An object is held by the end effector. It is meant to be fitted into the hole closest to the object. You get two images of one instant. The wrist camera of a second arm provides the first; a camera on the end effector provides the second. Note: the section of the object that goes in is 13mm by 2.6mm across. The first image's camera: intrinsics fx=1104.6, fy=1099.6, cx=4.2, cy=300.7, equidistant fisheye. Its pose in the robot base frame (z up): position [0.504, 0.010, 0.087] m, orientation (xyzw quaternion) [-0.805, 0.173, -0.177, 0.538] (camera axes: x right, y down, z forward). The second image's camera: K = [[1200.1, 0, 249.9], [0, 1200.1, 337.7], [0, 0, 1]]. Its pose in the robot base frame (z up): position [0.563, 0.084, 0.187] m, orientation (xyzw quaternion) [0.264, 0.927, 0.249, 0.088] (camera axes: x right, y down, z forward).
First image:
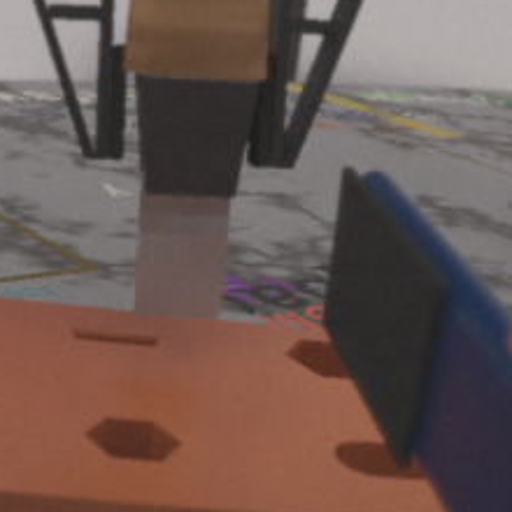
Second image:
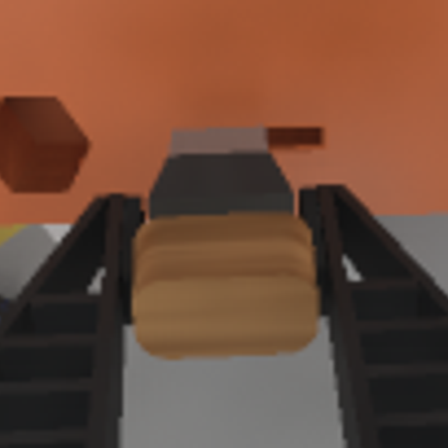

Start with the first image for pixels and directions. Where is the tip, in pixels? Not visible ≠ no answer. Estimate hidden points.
(175, 314)
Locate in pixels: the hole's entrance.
(116, 338)
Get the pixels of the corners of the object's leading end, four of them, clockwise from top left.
(134, 309), (214, 313), (217, 319), (135, 315)
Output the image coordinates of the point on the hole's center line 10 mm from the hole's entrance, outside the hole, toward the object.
(125, 277)
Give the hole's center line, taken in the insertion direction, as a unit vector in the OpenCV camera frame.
[-0.10, 0.93, 0.36]
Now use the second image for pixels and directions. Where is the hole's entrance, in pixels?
(276, 138)
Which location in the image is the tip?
(218, 136)
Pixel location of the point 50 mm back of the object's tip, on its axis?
(226, 309)
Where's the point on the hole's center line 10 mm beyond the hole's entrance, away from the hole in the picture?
(275, 165)
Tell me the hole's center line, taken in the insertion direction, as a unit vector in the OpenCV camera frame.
[0.03, -0.51, 0.86]
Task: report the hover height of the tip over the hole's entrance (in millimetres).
6.0 mm
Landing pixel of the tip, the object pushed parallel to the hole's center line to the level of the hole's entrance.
(220, 121)
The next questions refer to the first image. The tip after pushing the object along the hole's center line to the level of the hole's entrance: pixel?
(169, 350)
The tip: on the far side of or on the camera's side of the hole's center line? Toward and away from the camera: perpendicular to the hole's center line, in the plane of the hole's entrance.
Camera's side
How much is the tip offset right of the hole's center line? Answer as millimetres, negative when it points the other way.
8.3
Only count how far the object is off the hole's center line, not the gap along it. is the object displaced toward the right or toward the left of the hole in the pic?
toward the right
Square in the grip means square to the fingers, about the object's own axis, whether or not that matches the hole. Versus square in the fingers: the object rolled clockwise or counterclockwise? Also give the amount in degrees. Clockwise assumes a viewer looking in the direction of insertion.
0 degrees
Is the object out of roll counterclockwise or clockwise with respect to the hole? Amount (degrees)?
Clockwise, 1 degree
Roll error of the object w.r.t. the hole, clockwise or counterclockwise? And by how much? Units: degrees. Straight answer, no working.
Clockwise, 1 degree
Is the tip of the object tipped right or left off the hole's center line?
Right
